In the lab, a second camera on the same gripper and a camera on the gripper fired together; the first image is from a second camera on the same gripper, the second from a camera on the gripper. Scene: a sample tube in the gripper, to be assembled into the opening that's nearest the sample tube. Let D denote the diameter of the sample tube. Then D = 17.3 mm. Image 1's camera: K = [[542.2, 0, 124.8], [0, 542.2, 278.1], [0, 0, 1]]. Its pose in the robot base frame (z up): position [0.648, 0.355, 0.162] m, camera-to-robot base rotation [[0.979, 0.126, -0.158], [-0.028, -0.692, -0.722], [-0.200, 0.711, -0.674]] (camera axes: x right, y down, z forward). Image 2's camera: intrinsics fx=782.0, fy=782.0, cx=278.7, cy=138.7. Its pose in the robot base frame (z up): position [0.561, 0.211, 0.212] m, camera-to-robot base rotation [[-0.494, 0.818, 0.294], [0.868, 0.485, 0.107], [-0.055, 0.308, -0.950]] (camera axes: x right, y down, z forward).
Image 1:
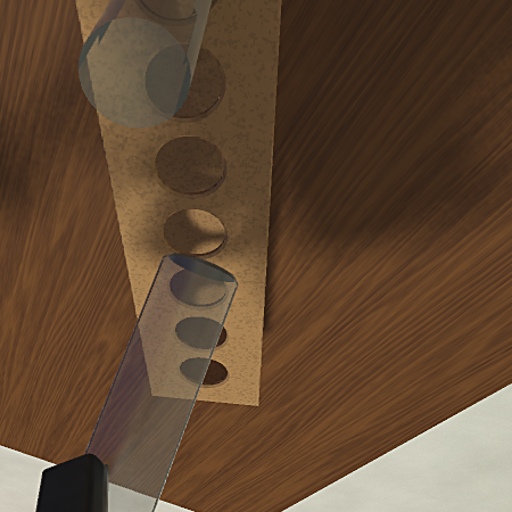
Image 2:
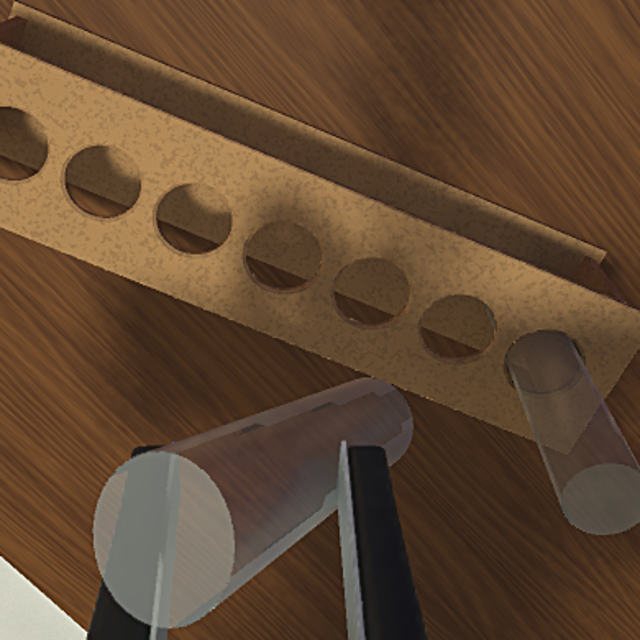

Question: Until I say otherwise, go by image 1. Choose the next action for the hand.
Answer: Tilt the sample tube's back end 11 degrees right and 33 degrees towards the camera, pivoting on its tip. Move the sample tube 7.2 mm left and 2.5 mm away from the camera. Then push it straight in.
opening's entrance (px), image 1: [188, 168]
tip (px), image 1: [201, 267]
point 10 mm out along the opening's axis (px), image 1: [184, 191]
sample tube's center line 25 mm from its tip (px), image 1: [159, 376]
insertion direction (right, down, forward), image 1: [0.20, -0.71, 0.67]
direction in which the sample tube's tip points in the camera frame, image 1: [0.37, -0.92, 0.15]
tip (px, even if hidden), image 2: [372, 421]
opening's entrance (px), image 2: [372, 294]
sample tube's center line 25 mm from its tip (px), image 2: [332, 443]
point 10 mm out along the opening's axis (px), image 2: [374, 315]
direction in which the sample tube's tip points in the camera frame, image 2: [0.38, 0.18, 0.91]
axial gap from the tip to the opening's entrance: 38.9 mm
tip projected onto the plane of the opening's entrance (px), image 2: [363, 319]
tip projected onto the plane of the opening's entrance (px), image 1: [216, 165]
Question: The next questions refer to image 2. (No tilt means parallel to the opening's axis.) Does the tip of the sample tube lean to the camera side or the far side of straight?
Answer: It leans to the far side, by 30°.
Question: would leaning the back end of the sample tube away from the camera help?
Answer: yes
